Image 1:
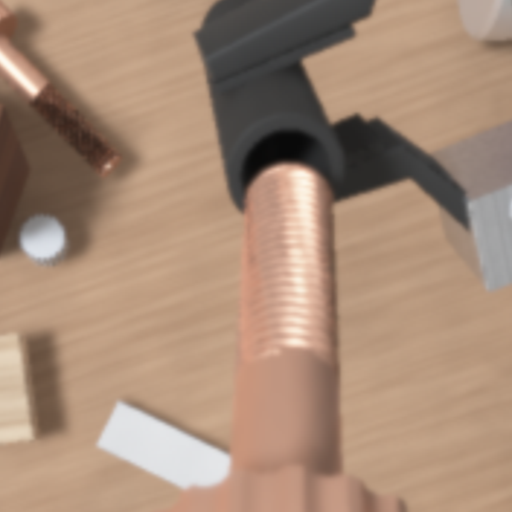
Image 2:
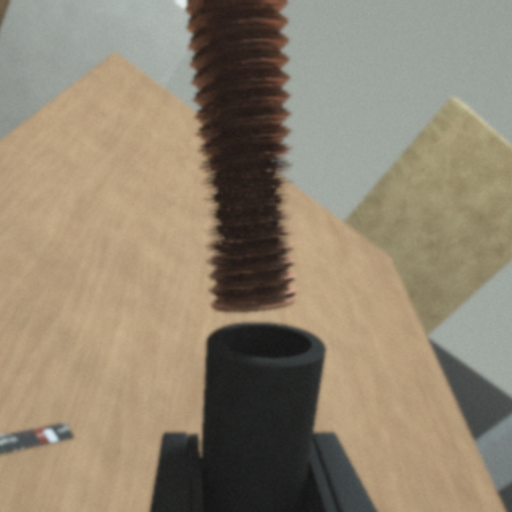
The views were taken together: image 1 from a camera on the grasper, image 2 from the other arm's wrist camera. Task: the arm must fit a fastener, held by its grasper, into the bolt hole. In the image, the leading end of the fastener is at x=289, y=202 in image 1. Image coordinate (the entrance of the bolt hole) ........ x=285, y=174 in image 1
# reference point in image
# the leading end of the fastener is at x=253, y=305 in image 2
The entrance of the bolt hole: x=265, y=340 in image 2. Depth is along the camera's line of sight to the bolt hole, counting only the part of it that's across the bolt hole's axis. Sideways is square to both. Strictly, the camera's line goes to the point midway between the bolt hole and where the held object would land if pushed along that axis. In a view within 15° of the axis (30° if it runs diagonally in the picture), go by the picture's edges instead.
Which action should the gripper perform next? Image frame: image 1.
Swing the fastener's back end 9° right and 7° to the near side, pivoting on its tip. Move the fastener 0.7 mm right and 2.0 mm to the near side. Then slide it straight in.
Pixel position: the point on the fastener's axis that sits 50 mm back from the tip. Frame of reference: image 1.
x=285, y=462
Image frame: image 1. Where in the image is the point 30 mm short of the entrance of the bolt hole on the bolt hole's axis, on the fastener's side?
x=315, y=267
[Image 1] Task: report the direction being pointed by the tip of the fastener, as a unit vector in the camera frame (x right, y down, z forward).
[0.09, -0.73, 0.68]
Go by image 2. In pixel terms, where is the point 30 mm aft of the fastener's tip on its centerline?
x=238, y=50
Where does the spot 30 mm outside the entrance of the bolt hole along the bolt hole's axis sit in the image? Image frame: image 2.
x=290, y=92
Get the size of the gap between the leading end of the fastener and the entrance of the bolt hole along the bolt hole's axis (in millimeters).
4.8 mm
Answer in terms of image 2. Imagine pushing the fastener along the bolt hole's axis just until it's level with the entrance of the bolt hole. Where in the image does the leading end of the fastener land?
x=250, y=338
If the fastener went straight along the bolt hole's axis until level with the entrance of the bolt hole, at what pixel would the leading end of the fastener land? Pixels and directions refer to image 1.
x=285, y=189
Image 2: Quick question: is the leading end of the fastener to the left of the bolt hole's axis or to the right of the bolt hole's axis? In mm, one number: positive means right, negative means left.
-2.1
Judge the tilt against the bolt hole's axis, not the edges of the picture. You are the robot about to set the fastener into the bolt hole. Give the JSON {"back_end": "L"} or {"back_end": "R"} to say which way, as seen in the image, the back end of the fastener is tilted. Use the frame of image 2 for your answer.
{"back_end": "L"}
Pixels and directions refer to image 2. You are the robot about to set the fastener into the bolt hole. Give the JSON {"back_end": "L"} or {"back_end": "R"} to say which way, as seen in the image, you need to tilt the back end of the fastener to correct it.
{"back_end": "R"}
